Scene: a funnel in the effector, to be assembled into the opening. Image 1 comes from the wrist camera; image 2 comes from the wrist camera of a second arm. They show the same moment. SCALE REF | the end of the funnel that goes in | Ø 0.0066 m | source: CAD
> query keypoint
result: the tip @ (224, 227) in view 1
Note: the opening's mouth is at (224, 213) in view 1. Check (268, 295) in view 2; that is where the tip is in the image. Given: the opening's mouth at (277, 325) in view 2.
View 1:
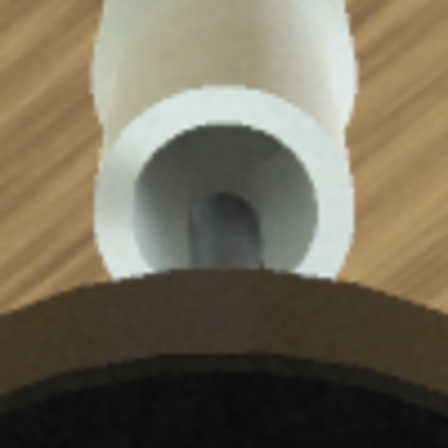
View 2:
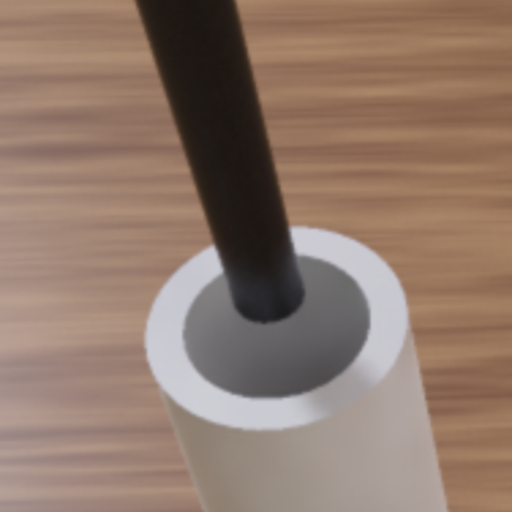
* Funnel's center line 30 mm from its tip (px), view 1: (224, 375)
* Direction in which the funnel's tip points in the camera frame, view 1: [0.00, -0.34, 0.94]
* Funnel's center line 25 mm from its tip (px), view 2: (198, 45)
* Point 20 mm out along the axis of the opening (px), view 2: (224, 137)
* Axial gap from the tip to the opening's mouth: 3.4 mm
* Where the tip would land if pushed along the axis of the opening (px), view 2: (277, 325)
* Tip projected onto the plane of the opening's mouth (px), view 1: (224, 213)

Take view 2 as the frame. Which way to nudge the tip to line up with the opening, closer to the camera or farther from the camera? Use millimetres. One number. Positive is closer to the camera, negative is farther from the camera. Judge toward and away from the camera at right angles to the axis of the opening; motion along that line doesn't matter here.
0.0
